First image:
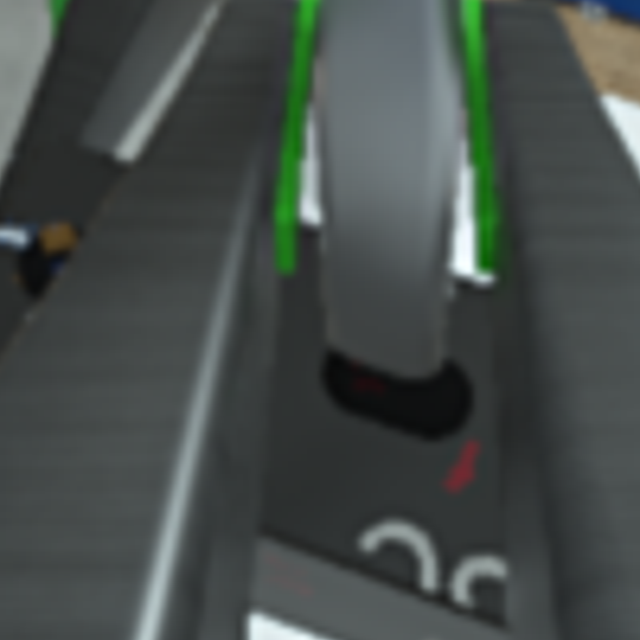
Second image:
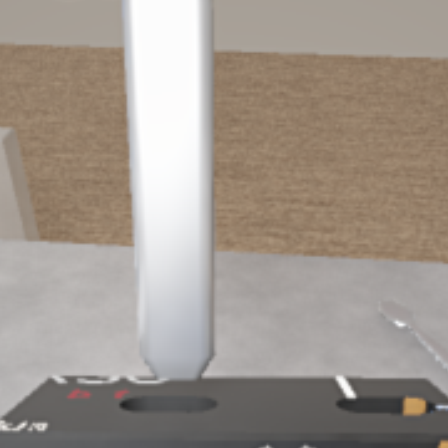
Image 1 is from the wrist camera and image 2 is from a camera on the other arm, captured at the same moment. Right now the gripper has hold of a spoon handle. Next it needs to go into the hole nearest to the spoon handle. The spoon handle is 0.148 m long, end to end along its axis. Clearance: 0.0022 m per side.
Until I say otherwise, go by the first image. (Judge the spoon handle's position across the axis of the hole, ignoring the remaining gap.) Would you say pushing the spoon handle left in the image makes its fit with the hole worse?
Yes

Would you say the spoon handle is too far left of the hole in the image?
Yes

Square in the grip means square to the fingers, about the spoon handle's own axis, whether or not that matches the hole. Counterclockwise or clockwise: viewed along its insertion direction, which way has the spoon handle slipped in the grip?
It has slipped clockwise in the grip.

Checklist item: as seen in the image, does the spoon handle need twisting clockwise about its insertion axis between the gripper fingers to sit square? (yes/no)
No

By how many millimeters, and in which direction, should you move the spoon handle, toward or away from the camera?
1.4 mm toward the camera

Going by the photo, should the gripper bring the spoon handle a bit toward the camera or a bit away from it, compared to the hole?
A bit toward the camera, 1.4 mm.
